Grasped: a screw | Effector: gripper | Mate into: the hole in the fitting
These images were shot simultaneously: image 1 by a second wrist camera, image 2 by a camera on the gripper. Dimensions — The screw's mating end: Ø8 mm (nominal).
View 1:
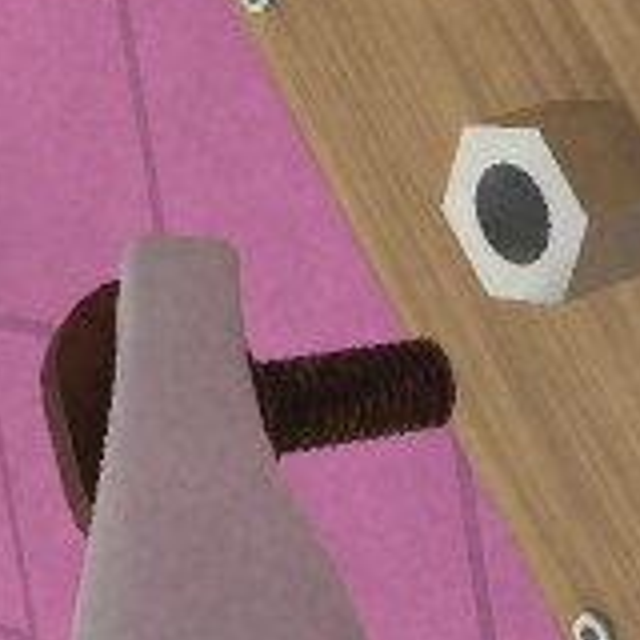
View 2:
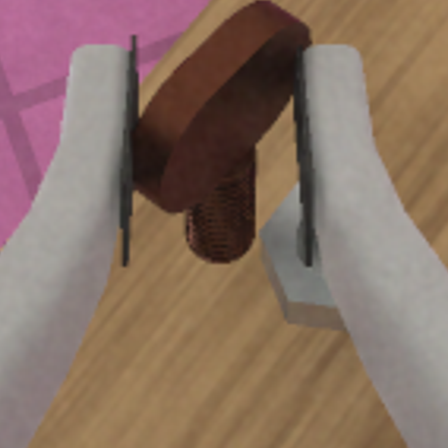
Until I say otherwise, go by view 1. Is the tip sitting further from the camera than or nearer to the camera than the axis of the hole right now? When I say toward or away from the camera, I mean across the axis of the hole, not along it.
further
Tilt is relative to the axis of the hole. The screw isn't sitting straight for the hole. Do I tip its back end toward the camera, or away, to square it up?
Toward
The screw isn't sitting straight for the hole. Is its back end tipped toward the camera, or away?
Away
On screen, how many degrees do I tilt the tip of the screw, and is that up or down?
10°, up
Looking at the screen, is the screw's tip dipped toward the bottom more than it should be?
Yes
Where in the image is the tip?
(433, 382)
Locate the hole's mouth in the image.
(512, 214)
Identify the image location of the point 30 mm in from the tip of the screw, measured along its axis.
(104, 434)
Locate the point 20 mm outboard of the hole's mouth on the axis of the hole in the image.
(333, 273)
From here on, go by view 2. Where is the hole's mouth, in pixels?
(333, 241)
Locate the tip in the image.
(219, 234)
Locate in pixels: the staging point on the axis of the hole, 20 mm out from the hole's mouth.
(339, 186)
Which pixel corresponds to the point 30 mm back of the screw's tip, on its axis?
(219, 77)
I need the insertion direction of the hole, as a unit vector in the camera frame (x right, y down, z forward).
[0.03, 0.48, 0.88]
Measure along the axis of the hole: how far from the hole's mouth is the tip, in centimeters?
0.86 cm
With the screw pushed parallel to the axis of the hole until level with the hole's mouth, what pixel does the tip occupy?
(221, 256)
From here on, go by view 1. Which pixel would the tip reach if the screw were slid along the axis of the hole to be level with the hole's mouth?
(505, 354)
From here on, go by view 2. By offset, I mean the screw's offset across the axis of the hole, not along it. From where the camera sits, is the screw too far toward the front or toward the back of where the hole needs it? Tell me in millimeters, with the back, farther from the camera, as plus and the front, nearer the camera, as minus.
-2.0 mm
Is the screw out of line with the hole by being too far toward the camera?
Yes
